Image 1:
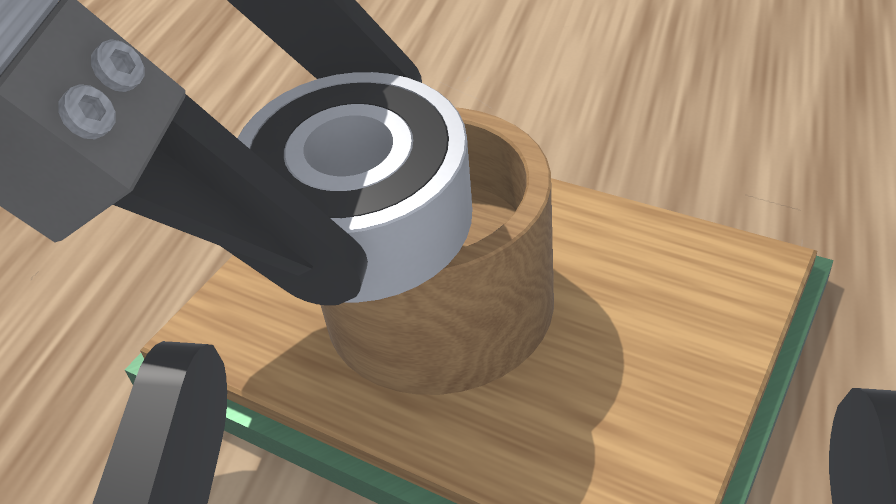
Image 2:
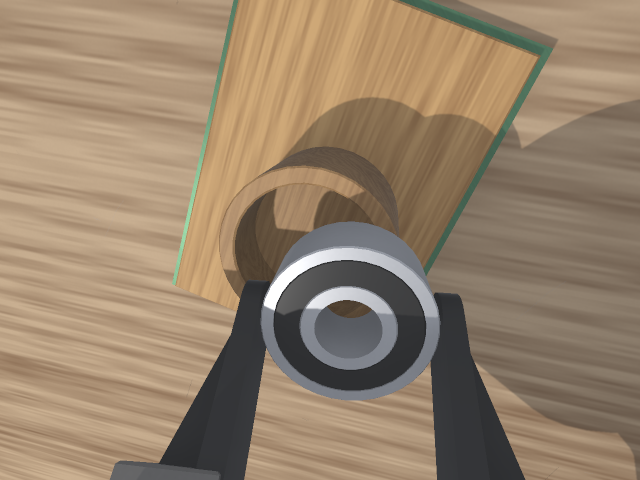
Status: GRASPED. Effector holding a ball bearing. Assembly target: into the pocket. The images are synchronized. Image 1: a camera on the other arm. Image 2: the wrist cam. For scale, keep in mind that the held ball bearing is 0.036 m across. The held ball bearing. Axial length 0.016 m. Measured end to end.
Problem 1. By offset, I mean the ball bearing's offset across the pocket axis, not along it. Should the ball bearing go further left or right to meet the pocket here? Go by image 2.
left
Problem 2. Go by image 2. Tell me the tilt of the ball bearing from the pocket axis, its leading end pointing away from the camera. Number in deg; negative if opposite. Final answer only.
3
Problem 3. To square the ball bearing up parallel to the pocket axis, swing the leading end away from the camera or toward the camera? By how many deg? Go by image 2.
Toward, 3°
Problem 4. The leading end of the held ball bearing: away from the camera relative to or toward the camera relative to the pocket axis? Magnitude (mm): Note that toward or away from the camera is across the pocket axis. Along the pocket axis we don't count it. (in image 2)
Away, 4.0 mm
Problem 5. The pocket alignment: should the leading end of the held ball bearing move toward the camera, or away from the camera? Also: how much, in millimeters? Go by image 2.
Toward, 4.0 mm
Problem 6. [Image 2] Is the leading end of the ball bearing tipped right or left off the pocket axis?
Left
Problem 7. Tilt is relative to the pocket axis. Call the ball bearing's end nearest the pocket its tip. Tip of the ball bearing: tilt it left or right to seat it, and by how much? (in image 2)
Right by 3°
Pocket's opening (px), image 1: (421, 181)
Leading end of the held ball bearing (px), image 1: (363, 216)
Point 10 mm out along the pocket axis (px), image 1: (413, 134)
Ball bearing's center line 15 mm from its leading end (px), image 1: (348, 148)
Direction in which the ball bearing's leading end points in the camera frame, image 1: [0.07, 0.66, 0.75]
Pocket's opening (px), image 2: (305, 258)
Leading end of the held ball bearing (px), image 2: (350, 293)
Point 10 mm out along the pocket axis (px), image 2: (295, 277)
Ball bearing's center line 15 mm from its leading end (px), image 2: (348, 328)
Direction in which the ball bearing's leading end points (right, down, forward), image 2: [0.10, -0.34, 0.94]
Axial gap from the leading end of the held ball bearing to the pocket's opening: 1.6 mm
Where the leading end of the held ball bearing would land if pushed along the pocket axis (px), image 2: (350, 290)
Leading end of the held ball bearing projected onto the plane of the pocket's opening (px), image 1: (364, 223)
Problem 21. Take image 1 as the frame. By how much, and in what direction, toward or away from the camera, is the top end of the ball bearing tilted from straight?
5° toward the camera
